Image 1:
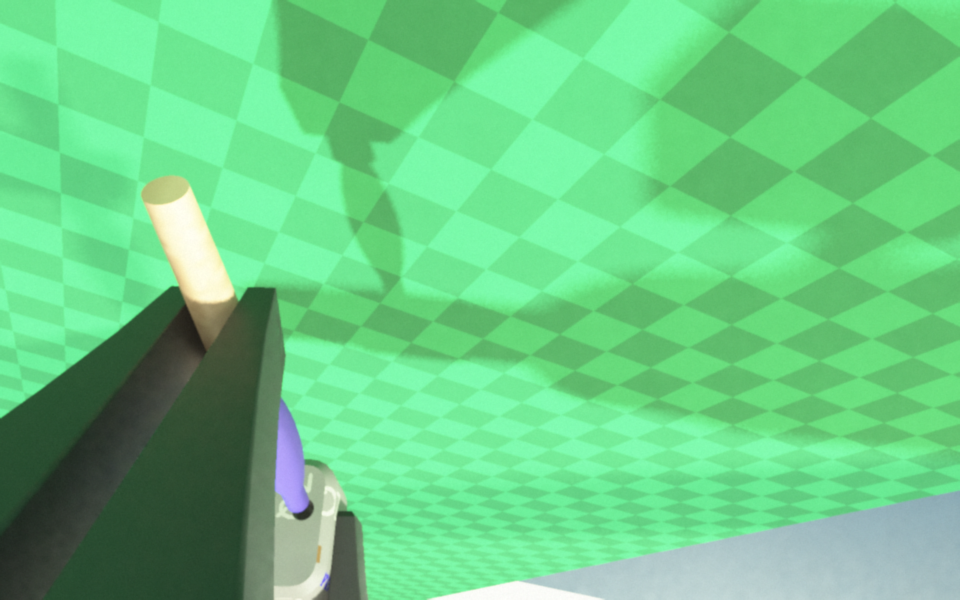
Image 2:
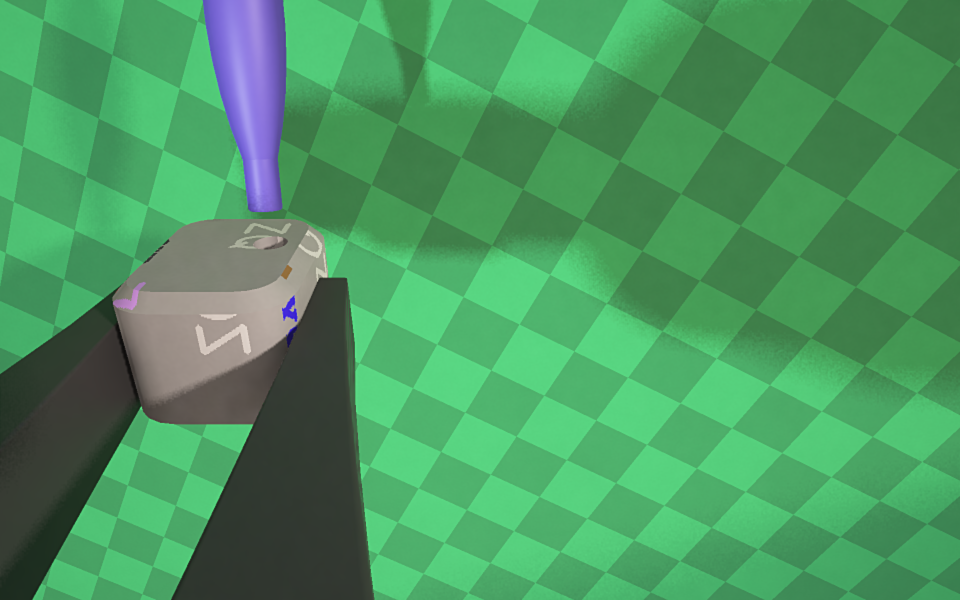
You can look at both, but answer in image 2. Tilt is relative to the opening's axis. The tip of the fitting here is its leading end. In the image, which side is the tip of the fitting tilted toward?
Left
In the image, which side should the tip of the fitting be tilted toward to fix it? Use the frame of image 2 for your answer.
Right
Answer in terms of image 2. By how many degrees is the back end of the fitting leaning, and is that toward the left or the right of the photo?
3°, toward the right.
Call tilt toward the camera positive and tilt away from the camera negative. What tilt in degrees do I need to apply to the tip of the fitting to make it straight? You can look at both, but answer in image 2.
-11°
